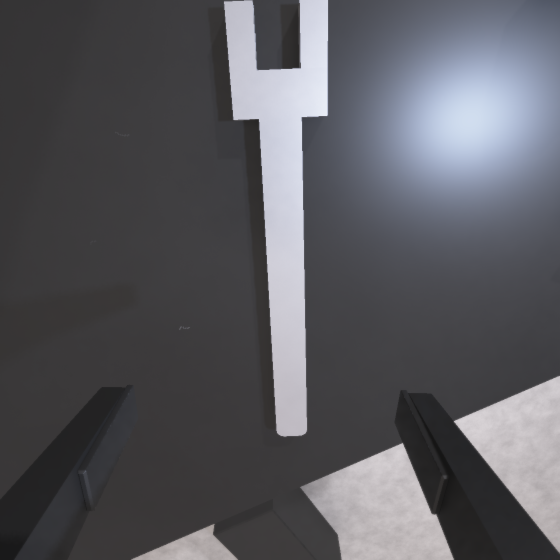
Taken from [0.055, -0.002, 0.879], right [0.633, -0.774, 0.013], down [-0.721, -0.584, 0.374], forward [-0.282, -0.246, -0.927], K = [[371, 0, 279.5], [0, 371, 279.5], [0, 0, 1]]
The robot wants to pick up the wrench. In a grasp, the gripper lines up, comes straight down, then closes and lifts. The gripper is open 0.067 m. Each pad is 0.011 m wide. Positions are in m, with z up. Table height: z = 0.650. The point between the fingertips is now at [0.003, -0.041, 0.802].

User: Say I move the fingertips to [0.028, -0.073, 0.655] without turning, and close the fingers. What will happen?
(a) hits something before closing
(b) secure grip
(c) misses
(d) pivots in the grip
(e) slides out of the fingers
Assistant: a

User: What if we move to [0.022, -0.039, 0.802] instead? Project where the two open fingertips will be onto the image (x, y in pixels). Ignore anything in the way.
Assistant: [170, 346] and [446, 352]

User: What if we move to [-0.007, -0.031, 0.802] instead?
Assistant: [82, 404] and [343, 409]

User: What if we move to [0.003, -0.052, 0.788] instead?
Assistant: [183, 387] and [407, 392]

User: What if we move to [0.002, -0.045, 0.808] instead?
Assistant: [142, 428] and [413, 432]

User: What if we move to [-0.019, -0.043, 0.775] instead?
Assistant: [136, 390] and [332, 394]

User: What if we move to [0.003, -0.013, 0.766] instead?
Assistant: [100, 284] and [305, 290]
